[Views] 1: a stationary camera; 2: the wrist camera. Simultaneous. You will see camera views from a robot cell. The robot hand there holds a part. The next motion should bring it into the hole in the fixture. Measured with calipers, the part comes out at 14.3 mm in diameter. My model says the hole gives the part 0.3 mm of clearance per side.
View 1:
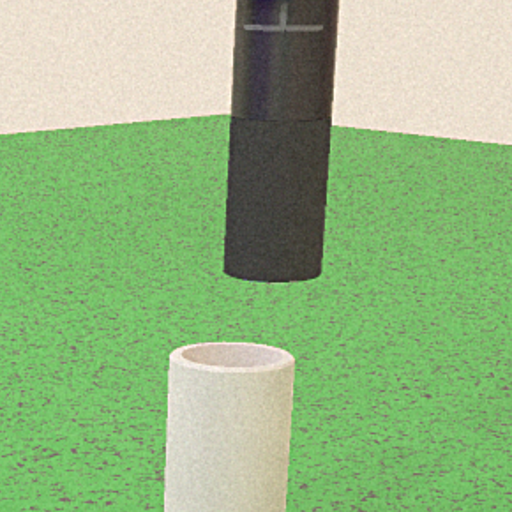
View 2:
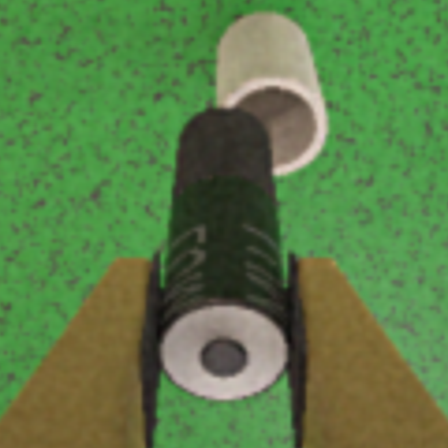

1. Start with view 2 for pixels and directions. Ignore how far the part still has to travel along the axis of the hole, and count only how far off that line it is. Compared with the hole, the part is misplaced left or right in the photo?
Left

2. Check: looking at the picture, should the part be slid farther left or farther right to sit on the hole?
Farther right

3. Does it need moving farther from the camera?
Yes.
